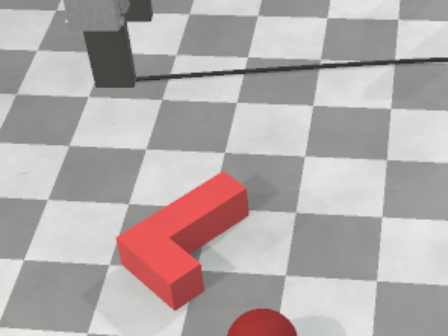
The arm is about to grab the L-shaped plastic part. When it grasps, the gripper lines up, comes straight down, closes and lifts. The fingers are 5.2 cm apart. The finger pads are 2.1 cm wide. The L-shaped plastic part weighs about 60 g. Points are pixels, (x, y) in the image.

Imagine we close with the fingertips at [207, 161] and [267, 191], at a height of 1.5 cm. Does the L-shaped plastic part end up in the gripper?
No.
